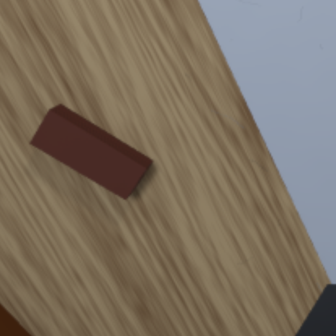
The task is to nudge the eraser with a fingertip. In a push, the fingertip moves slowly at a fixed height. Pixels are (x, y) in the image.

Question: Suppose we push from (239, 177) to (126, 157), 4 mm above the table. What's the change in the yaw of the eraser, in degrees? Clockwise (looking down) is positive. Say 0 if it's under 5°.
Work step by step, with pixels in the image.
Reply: In the image, it goes mostly left.
The center of mass is at (93, 152).
The push's line passes through the center of mass.
Pushing left, through the center of mass, slides it with almost no turn.
Answer: 0
